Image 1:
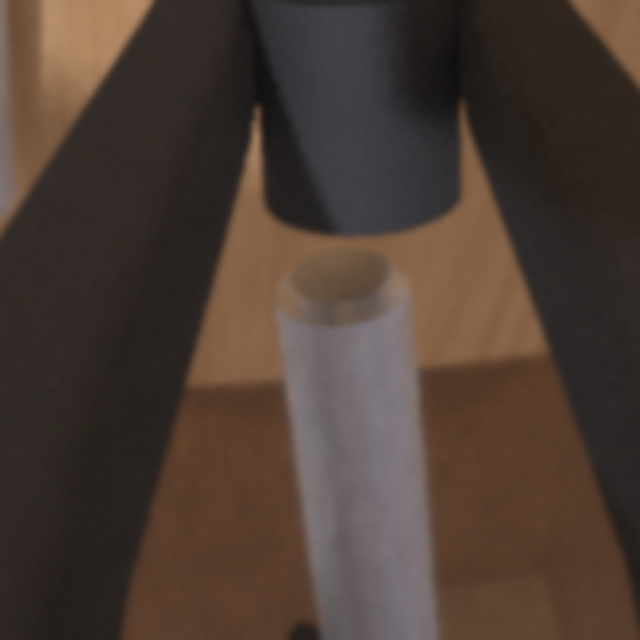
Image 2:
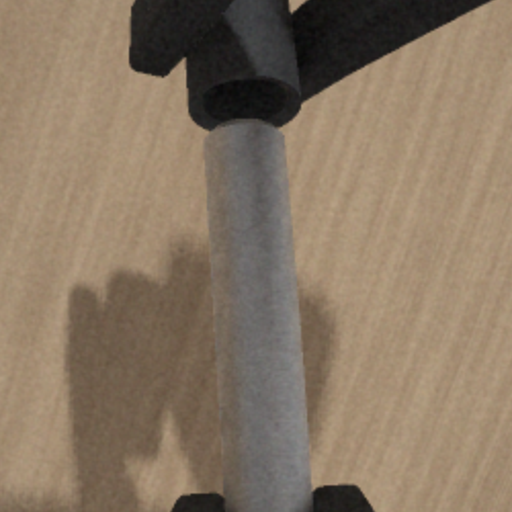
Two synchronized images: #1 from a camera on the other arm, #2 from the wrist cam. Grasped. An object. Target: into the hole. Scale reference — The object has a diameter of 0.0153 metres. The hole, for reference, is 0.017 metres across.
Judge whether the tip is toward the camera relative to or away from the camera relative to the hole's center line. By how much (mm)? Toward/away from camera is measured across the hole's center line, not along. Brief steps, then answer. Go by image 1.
Image 1: tip at (340, 274), hole at (363, 194)
Image 2: tip at (243, 131), hole at (245, 107)
Let g be the gap along the axis, d the offset away from image 1's camera, and s the offset to the right in image 1
s ≈ -3.0 mm
In image 1 it looks 8.9 mm out along the axis: 0.91 g - 0.4 d = 8.9
In image 2 it looks 4.6 mm out along the axis: 0.84 g + 0.46 d + 0.29 s = 4.6
Solving: g = 8.3 mm, d = -3.3 mm
So: toward, 3.3 mm

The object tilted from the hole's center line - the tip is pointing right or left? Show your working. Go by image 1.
Tip at (340, 274)
50 mm back along its center line: (373, 586)
If it were straight, that would be at (355, 610)
The difference has a component of 19.6 px right
At about 7.83 px/mm, that's 19.6 / 7.83 = 2.5 mm
Its back end leans asin(2.5 / 50) = 3° that way, so its tip points left
So: left

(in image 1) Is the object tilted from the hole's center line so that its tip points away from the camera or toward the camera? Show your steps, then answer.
Tip at (340, 274)
50 mm back along its center line: (373, 586)
If it were straight, that would be at (355, 610)
The difference has a component of 21.8 px away from the camera
At about 4.78 px/mm, that's 21.8 / 4.78 = 4.6 mm
Its back end leans asin(4.6 / 50) = 5° that way, so its tip points toward the camera
So: toward
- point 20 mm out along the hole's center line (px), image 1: (369, 347)
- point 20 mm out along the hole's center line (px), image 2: (252, 196)
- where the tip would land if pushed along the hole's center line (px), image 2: (240, 95)
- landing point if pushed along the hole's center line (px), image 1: (336, 208)
